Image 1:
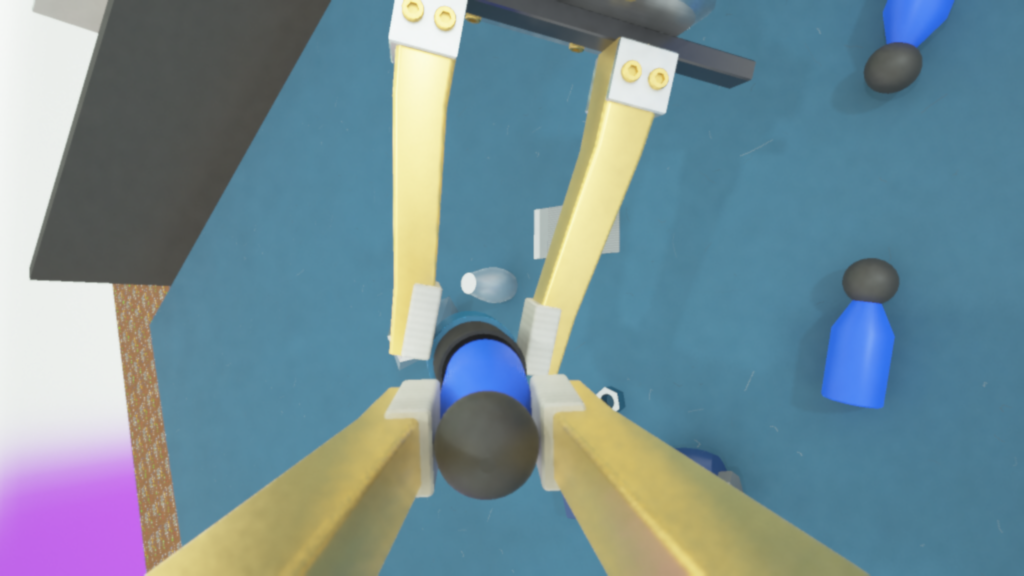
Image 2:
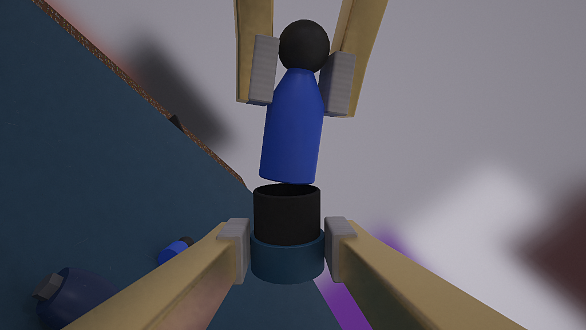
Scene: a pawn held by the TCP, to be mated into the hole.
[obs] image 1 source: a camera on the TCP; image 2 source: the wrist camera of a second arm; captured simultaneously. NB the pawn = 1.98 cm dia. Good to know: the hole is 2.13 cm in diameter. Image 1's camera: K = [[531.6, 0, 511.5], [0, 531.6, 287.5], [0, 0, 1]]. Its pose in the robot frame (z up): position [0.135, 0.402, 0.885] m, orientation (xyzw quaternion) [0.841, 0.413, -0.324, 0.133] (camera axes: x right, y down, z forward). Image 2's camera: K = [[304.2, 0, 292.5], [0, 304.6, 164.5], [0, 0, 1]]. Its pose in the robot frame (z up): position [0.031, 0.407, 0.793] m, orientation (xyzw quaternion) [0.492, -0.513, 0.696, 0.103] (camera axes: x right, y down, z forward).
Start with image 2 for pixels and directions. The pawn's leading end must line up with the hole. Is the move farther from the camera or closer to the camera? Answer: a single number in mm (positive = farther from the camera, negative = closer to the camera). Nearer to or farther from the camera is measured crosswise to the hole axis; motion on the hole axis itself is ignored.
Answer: -0.1

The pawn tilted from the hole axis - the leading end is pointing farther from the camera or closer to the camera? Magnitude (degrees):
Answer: 2° closer

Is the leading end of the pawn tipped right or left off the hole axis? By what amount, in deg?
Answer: 8° left

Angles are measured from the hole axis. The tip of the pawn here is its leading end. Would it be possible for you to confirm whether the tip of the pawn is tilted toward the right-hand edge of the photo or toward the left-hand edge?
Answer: It is tilted toward the left-hand edge.

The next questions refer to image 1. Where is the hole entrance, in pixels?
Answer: [482, 374]

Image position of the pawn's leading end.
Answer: [485, 377]

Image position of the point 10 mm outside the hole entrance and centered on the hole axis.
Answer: [489, 383]

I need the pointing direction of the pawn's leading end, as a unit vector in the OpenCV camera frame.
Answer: [-0.06, -0.08, 1.00]

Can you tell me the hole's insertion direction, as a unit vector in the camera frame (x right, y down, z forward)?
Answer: [-0.20, -0.07, 0.98]

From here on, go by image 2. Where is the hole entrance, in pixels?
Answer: [286, 189]

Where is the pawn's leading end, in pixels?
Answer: [286, 179]

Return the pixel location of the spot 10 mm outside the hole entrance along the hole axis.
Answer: [286, 161]

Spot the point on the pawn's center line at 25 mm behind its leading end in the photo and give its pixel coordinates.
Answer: [295, 107]

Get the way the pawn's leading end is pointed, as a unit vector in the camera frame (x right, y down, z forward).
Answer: [-0.13, 0.99, 0.09]

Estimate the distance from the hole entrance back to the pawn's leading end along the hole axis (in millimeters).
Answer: 3.6

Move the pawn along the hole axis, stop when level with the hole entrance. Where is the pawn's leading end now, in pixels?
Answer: [286, 189]

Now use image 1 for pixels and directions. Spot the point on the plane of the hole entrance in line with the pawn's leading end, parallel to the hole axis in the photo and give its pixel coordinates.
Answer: [483, 374]

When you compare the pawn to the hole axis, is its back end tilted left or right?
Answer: left

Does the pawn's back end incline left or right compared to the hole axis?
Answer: left

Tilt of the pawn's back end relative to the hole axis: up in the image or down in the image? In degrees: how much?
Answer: 0°
